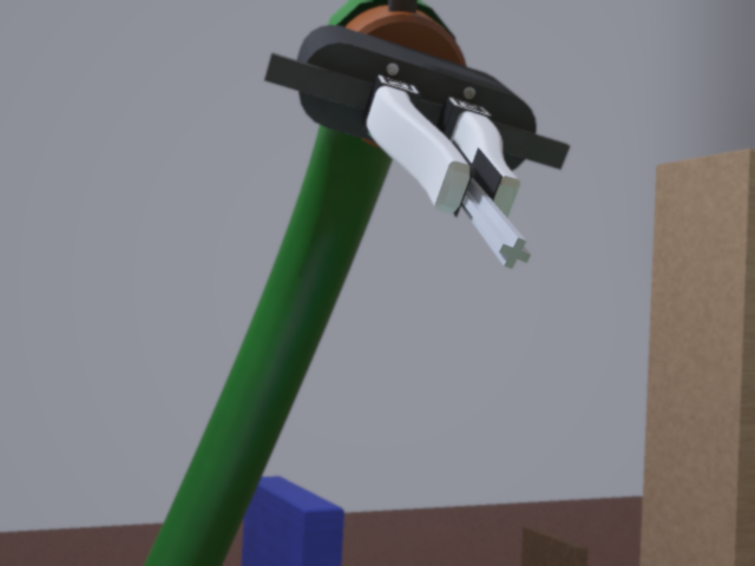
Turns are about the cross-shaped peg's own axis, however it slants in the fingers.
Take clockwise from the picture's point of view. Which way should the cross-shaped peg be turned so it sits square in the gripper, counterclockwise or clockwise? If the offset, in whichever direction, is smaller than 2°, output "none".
Counterclockwise

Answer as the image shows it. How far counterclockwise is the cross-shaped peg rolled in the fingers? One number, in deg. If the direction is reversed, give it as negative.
-6

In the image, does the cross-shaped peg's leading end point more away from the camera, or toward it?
Toward

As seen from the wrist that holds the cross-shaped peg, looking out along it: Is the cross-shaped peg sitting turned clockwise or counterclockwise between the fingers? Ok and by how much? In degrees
6° counterclockwise
